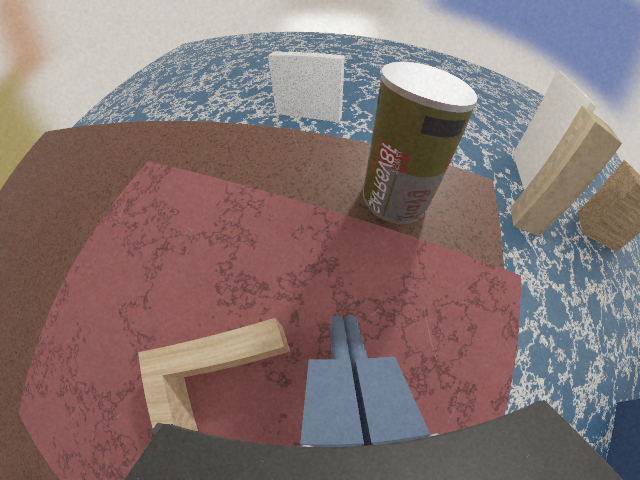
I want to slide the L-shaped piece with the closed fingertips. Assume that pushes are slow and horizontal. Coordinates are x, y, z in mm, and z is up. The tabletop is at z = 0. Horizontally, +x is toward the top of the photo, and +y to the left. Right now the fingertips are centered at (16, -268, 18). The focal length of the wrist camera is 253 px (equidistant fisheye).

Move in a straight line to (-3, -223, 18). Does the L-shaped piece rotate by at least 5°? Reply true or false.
false

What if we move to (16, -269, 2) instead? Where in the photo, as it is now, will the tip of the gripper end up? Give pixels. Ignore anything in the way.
(344, 332)

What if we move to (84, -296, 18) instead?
(376, 238)

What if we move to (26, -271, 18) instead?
(348, 313)

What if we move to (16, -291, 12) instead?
(376, 328)

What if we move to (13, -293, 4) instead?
(377, 335)

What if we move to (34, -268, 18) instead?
(342, 302)
